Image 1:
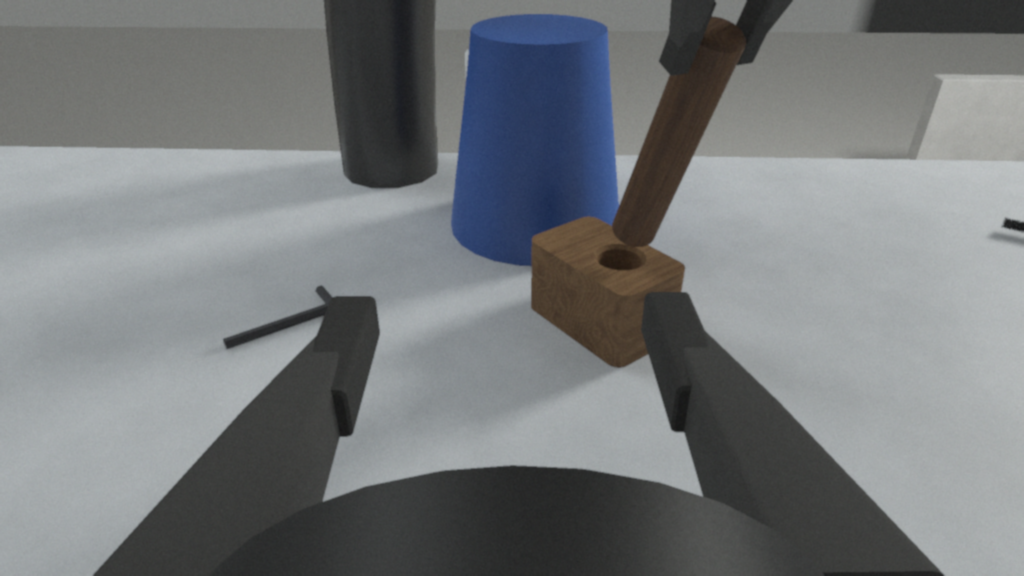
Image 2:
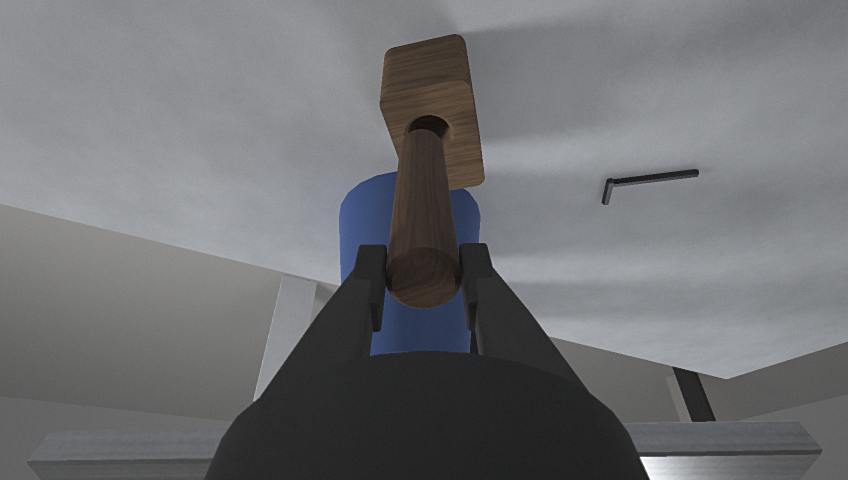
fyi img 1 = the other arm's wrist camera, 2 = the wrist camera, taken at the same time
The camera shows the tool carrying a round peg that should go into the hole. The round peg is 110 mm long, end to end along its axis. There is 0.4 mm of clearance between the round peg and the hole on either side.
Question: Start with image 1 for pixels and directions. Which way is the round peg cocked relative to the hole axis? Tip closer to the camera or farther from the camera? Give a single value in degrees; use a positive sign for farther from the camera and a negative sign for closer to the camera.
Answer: +18
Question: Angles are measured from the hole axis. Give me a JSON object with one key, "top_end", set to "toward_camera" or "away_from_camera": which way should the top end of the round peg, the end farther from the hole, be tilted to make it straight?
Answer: {"top_end": "away_from_camera"}
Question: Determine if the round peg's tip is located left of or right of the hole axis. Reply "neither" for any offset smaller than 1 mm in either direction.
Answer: right
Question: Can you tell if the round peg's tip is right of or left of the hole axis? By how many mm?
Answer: 4.8 mm right
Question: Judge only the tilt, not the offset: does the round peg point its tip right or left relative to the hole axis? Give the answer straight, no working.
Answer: left
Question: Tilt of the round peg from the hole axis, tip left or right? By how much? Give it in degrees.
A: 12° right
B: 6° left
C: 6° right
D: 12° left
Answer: D
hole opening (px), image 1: x=619, y=256
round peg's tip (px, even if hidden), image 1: x=632, y=232
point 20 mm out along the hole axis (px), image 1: x=623, y=221
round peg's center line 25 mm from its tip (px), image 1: x=647, y=196
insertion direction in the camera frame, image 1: [0.00, 0.84, 0.54]
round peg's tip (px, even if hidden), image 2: x=421, y=149
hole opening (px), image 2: x=429, y=135
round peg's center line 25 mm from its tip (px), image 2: x=421, y=168
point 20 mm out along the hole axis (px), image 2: x=429, y=161
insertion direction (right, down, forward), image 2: [0.00, -0.80, 0.60]
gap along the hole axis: 13.9 mm
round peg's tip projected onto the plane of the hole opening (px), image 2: x=421, y=131
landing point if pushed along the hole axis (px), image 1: x=629, y=257
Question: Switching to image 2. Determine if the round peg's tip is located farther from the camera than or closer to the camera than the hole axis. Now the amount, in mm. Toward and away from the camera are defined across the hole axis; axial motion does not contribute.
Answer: 2.7 mm closer
